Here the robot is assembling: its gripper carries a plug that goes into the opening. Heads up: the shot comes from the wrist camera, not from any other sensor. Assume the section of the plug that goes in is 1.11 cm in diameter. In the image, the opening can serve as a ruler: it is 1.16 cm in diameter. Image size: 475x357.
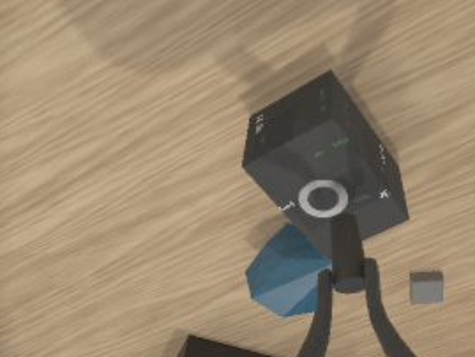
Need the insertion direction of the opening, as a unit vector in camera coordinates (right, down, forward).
[-0.01, -0.61, 0.79]
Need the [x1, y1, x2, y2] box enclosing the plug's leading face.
[329, 213, 356, 227]
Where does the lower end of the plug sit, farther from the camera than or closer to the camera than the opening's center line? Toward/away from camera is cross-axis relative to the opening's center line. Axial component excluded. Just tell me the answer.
Farther
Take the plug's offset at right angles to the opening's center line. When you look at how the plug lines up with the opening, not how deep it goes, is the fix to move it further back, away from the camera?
No
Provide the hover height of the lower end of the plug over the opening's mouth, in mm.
10 mm
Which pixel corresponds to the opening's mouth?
[323, 199]
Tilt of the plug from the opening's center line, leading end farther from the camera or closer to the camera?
Closer
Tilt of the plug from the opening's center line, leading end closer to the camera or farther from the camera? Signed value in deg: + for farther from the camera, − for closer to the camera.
-15
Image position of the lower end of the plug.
[343, 220]
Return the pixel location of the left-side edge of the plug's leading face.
[329, 221]
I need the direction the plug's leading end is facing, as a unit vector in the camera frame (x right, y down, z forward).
[-0.08, -0.79, 0.61]
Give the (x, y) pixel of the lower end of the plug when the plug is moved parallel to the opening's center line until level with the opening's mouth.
[341, 201]
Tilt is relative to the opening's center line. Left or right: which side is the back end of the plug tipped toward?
Right
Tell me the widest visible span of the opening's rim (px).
32 px
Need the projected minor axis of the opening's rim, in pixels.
24 px
